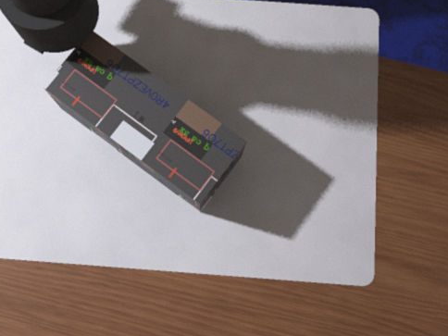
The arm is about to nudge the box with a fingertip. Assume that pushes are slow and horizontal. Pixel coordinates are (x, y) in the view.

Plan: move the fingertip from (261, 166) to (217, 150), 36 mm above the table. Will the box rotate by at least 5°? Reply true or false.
false
